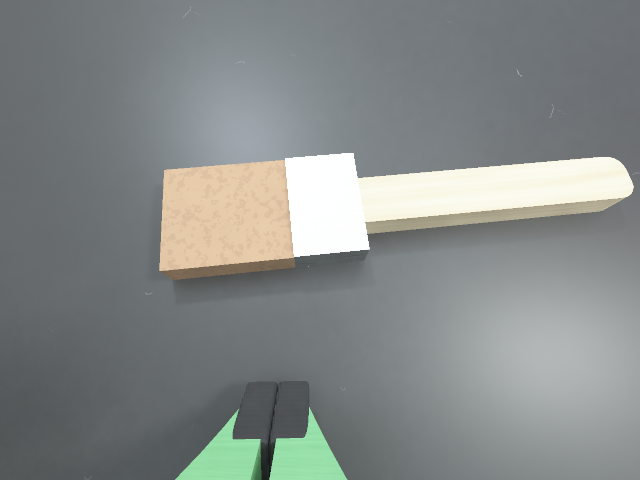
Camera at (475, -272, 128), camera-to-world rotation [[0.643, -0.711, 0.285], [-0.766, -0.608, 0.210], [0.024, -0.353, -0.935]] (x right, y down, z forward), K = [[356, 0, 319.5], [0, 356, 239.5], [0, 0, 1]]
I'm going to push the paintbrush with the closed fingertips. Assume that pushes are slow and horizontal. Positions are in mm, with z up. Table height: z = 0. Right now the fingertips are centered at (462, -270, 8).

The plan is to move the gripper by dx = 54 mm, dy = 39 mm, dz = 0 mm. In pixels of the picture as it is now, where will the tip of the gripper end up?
(298, 207)

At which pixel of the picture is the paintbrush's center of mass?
(363, 206)

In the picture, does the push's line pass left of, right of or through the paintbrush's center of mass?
Left of it

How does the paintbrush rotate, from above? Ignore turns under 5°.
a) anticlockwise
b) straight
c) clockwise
c

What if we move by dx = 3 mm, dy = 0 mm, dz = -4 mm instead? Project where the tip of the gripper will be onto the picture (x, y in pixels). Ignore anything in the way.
(285, 396)
